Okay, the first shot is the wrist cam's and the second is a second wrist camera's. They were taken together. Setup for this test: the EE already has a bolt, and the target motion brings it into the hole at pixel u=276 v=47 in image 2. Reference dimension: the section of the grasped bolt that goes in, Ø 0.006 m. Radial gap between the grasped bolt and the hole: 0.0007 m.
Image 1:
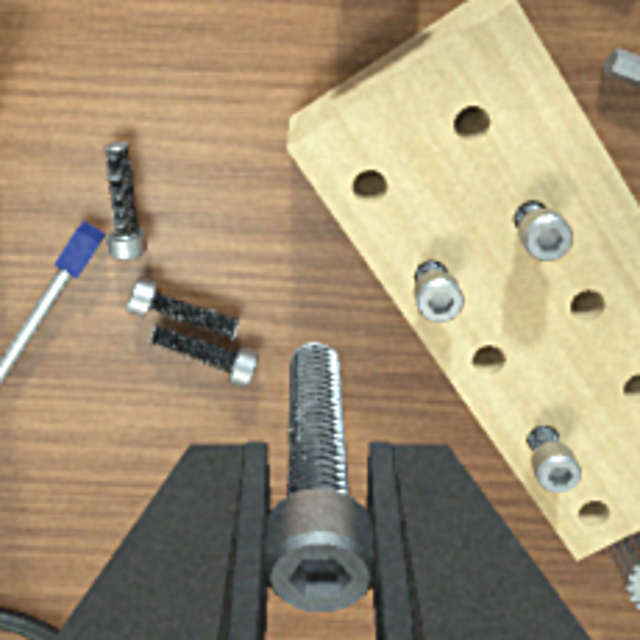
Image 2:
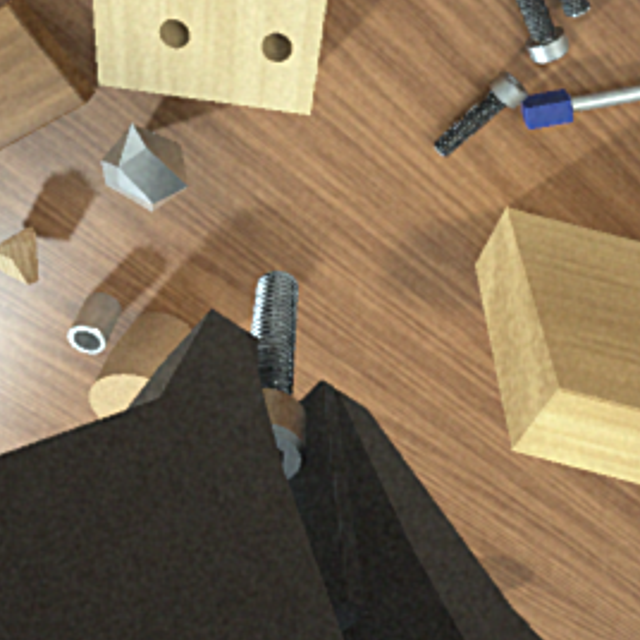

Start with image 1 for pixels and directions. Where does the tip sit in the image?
(314, 361)
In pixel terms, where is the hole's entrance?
(370, 186)
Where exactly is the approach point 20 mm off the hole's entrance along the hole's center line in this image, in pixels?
(378, 223)
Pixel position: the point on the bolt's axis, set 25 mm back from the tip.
(319, 553)
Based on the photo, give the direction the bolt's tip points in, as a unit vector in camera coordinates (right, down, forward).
[0.02, -0.37, 0.93]
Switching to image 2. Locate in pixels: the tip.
(278, 285)
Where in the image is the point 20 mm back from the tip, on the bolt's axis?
(267, 400)
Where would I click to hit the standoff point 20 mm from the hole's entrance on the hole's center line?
(264, 88)
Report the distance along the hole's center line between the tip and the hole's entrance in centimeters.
6.51 cm
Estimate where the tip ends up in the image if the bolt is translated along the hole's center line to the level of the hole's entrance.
(313, 81)
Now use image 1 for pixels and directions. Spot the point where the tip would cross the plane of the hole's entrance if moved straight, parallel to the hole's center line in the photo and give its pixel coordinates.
(312, 183)
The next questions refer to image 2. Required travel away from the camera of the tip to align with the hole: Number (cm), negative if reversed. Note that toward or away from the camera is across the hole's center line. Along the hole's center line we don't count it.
-0.60
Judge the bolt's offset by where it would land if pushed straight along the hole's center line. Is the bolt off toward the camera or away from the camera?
away from the camera
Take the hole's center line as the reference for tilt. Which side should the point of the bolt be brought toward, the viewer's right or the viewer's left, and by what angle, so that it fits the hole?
The viewer's right, 2°
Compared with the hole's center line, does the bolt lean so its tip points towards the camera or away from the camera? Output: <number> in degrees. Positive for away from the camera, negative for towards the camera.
6
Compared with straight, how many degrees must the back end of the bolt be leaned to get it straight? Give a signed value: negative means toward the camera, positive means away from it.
+6°
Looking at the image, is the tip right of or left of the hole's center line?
Right
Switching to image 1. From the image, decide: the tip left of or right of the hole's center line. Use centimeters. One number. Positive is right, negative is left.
-1.14
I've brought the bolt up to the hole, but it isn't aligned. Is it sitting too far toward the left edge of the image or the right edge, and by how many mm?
The left edge, 11.4 mm
